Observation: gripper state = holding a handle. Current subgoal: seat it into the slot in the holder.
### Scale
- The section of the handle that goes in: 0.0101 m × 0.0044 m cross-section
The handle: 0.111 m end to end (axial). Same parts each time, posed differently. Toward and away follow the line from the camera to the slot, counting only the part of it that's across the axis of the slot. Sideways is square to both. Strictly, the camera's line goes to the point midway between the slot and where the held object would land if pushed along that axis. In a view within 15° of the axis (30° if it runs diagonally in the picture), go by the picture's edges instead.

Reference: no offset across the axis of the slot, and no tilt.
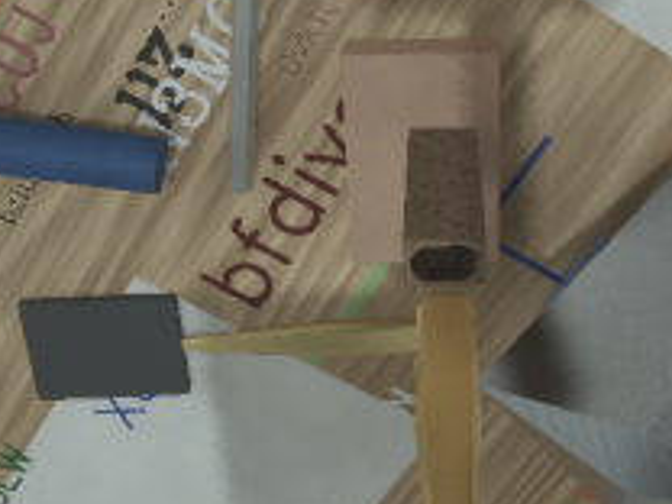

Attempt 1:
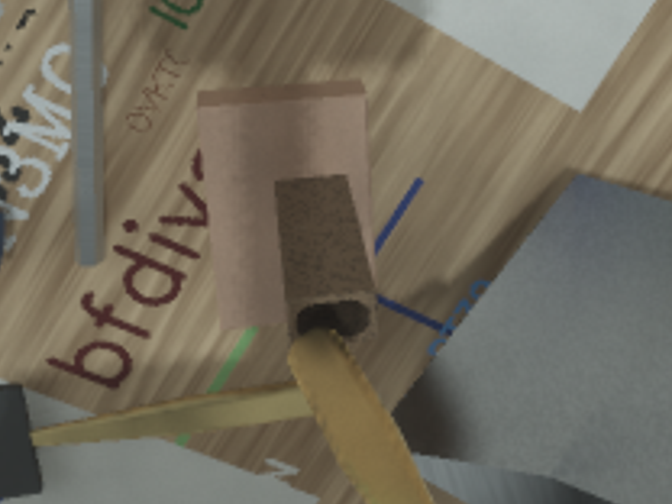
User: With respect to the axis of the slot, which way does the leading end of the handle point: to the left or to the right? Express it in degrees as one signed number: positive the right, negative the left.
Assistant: -12

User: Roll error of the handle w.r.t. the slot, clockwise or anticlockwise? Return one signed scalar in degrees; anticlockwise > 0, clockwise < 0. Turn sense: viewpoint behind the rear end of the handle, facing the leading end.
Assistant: 25

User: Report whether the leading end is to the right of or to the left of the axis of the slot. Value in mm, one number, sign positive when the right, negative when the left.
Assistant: -5

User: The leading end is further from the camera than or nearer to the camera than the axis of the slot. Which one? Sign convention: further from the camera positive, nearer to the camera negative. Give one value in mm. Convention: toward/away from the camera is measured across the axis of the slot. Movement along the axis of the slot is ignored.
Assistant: 2

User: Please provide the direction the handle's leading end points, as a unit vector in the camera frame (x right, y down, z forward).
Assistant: [-0.41, -0.28, 0.87]

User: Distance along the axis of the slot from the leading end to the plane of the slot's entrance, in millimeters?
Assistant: 1 mm

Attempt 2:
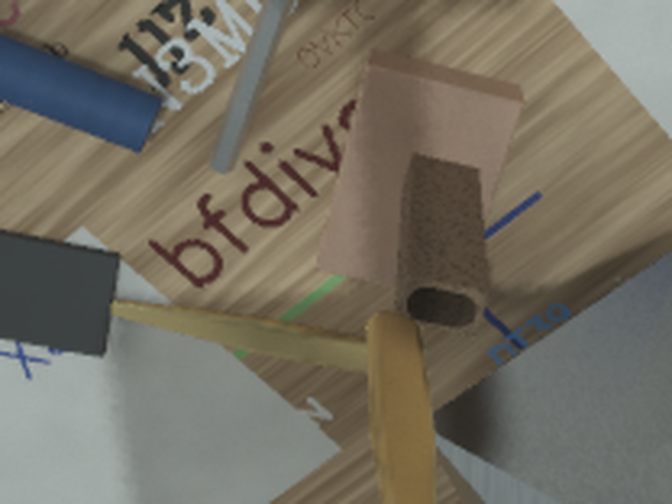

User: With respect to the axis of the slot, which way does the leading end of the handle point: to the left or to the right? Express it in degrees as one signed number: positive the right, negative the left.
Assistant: -4

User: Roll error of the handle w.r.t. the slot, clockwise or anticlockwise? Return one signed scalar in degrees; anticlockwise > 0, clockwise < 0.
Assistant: -2

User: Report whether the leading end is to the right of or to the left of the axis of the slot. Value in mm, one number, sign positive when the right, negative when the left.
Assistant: -9

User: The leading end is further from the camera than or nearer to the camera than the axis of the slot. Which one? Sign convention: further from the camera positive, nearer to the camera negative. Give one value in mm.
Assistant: -1

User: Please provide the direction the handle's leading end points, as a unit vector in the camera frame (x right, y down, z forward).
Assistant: [-0.13, -0.33, 0.94]

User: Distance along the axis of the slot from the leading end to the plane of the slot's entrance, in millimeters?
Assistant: 5 mm

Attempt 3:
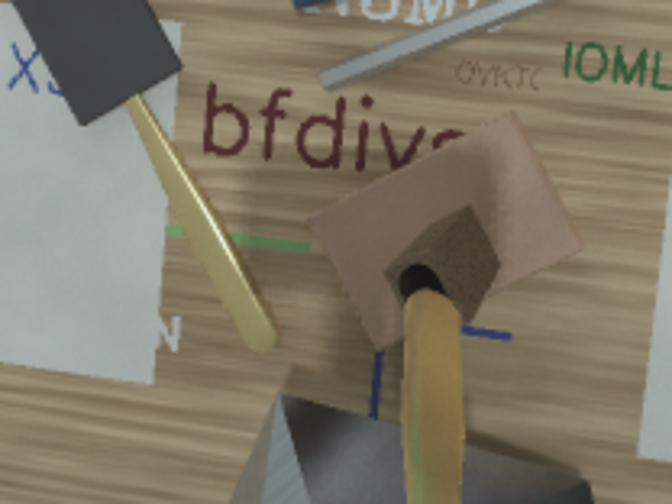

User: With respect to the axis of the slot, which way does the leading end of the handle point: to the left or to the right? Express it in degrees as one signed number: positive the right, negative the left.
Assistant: -9

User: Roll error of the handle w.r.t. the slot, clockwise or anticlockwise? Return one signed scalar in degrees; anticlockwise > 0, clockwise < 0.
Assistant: 32

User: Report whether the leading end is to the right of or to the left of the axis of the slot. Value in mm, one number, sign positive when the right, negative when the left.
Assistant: 2

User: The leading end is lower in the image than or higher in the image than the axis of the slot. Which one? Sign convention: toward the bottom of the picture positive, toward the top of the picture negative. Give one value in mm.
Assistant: -1

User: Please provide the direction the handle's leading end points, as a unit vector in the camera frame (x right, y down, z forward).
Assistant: [-0.05, -0.39, 0.92]

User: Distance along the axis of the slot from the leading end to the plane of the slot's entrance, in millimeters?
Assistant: 3 mm

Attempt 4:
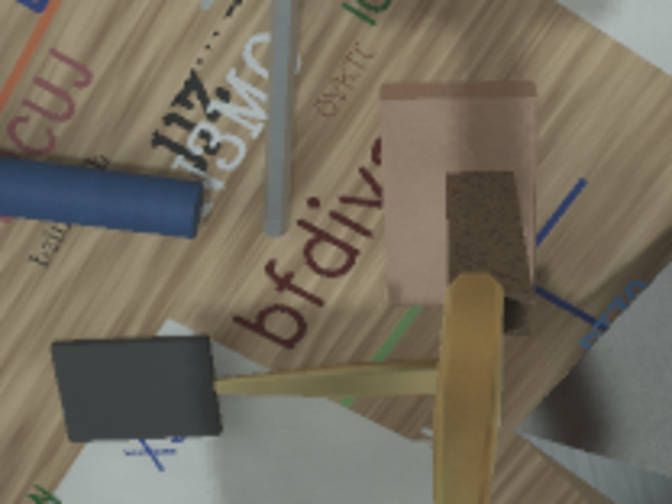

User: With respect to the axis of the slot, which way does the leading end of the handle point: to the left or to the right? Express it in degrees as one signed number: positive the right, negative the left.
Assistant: 4

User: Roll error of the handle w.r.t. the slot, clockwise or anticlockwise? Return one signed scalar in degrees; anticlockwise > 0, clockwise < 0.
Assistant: 0

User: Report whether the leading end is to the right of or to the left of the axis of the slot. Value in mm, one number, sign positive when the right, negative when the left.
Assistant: -2

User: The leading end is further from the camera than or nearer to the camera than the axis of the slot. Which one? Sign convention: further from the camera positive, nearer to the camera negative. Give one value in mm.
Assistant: -13

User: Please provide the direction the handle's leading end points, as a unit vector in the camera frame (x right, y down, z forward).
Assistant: [0.03, -0.46, 0.89]

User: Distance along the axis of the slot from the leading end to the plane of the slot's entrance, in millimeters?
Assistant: 7 mm

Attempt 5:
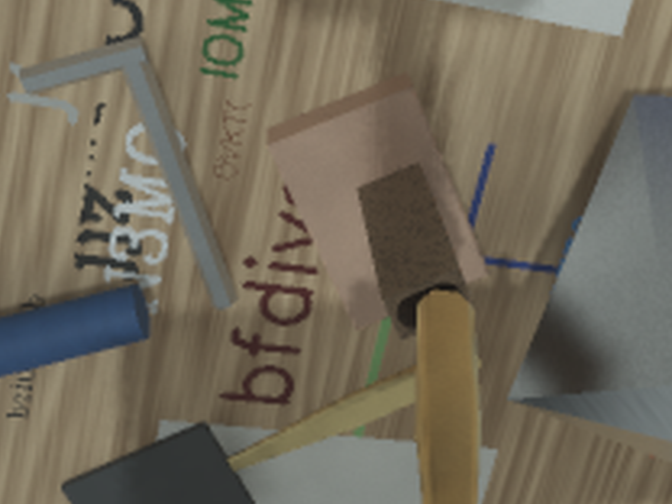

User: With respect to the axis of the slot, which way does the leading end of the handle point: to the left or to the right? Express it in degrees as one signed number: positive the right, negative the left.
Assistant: 9

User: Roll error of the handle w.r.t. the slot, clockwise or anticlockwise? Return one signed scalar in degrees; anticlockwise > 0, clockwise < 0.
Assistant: -31

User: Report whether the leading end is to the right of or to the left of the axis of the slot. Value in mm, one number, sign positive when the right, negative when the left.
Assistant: 3

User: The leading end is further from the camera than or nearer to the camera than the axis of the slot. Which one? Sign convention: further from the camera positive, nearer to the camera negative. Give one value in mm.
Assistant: -8

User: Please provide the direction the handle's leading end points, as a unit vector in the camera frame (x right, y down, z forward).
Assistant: [-0.05, -0.39, 0.92]

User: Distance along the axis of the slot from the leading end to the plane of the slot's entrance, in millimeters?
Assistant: 12 mm

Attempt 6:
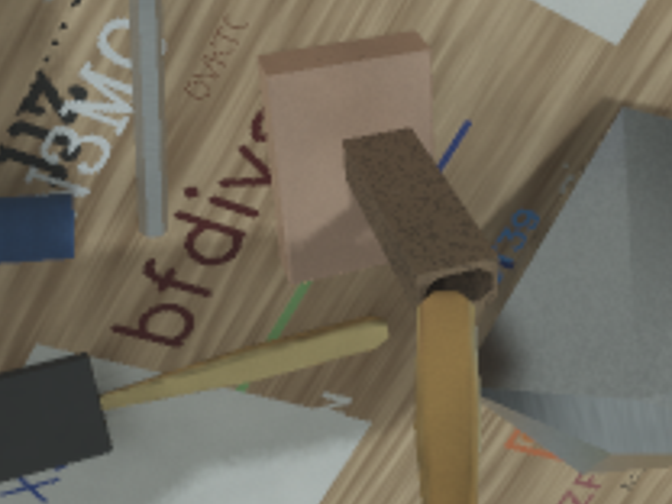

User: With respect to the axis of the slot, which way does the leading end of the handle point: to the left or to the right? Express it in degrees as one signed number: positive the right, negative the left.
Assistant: 15

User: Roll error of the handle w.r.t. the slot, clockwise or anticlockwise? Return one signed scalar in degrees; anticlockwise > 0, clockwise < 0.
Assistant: -1

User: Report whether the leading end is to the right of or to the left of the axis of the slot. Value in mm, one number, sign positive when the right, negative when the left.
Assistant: -3

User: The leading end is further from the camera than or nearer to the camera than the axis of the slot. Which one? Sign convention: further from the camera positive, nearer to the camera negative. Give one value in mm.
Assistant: -4

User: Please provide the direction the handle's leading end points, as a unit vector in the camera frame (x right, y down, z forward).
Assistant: [-0.05, -0.39, 0.92]

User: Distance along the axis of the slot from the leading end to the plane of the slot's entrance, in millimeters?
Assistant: 4 mm

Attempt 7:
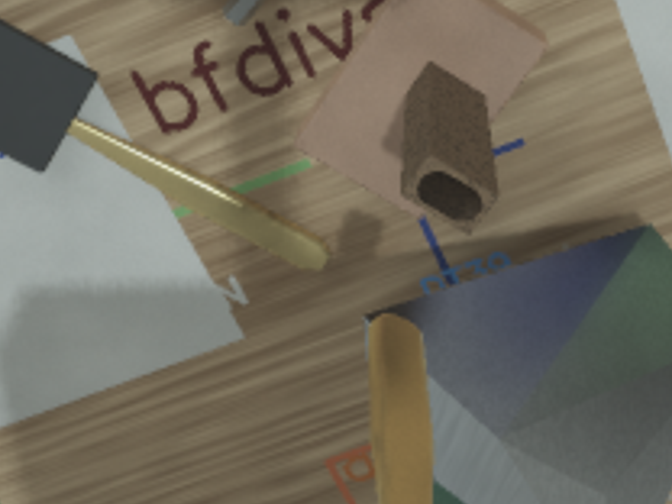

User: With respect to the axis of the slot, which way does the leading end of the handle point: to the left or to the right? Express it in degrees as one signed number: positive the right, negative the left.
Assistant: -3

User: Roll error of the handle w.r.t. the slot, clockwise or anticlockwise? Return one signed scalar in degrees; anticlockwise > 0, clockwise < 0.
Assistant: 10

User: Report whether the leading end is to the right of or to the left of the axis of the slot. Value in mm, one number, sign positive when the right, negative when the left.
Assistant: -10

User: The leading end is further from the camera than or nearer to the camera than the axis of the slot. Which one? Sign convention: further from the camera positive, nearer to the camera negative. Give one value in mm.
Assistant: 17

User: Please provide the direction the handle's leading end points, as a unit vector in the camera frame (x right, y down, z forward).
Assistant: [-0.11, -0.32, 0.94]

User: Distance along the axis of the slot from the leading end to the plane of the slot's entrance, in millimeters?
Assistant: 16 mm
